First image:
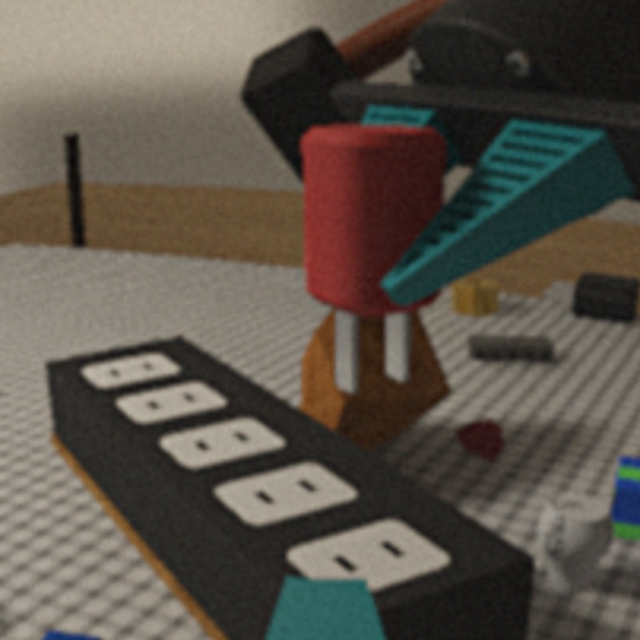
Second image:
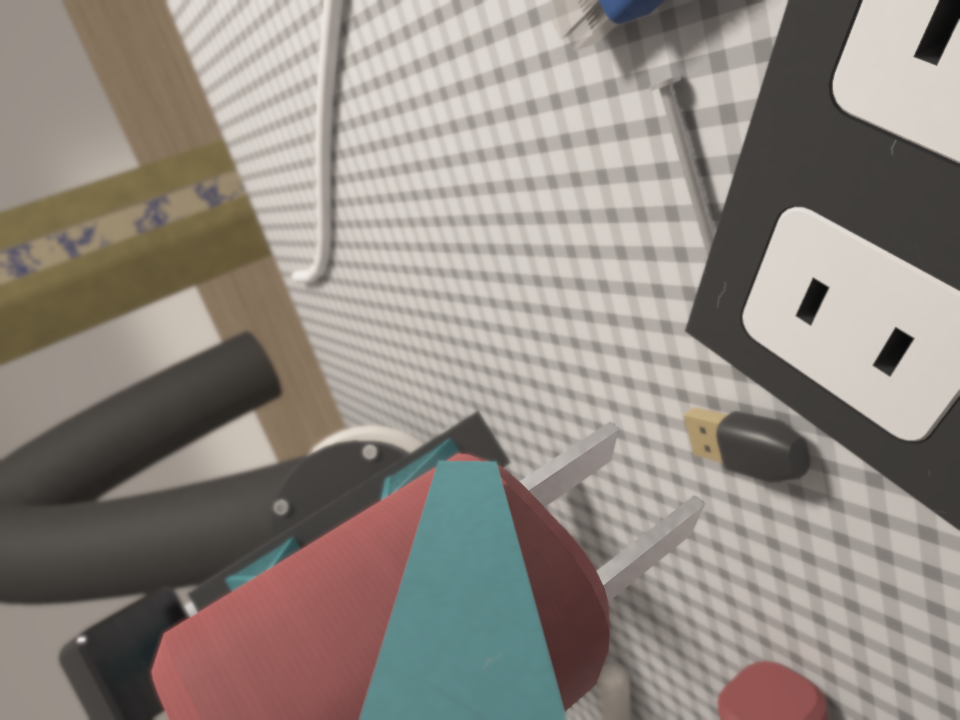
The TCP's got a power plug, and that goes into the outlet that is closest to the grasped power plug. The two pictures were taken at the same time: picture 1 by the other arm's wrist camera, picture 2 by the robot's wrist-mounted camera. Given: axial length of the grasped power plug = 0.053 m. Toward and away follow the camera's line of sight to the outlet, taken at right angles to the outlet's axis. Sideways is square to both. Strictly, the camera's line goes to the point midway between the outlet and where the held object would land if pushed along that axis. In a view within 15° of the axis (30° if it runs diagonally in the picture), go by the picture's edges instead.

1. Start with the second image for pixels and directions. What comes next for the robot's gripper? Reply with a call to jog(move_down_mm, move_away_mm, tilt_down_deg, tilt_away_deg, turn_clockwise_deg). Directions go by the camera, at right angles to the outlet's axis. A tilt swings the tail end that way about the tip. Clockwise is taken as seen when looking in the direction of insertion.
jog(-0.4, 0.5, 0, 0, 0)
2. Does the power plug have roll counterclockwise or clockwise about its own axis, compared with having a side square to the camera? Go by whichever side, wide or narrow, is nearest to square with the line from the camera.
Counterclockwise
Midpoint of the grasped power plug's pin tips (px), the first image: (372, 384)
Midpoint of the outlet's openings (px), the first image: (369, 556)
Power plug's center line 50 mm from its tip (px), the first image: (374, 143)
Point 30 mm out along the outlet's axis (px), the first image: (370, 434)
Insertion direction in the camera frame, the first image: [0.01, 0.90, 0.43]
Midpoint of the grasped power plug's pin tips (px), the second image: (652, 475)
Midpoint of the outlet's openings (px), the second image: (851, 326)
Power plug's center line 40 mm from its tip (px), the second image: (352, 694)
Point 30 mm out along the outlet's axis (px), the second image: (711, 428)
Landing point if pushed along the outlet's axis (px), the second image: (855, 326)
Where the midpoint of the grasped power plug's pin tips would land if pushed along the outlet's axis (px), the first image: (370, 555)
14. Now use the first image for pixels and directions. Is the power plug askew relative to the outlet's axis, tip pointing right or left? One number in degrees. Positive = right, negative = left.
0
